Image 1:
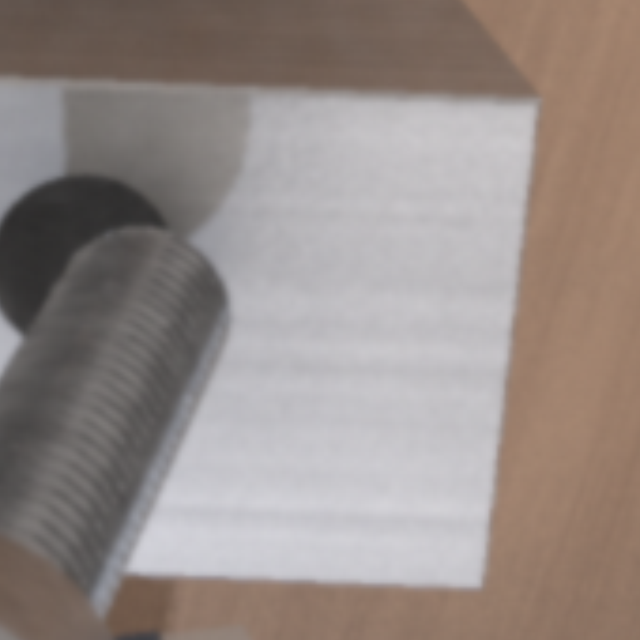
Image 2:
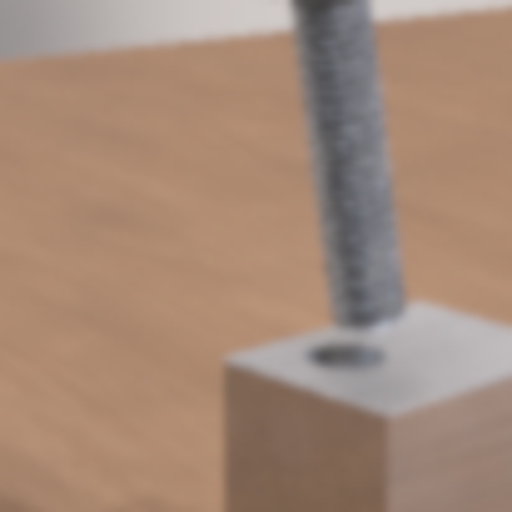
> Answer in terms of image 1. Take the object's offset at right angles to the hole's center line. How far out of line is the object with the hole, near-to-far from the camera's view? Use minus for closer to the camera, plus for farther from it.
+2 mm
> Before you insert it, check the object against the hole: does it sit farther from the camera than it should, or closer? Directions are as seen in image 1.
Farther
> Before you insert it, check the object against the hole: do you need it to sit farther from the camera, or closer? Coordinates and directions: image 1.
Closer
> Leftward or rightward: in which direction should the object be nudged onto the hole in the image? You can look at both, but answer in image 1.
Leftward
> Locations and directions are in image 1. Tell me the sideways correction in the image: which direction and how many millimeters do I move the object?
Left, 4 mm
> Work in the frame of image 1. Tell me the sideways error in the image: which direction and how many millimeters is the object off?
Right, 4 mm
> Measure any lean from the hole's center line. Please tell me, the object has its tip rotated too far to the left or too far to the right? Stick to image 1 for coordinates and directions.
Too far to the right.
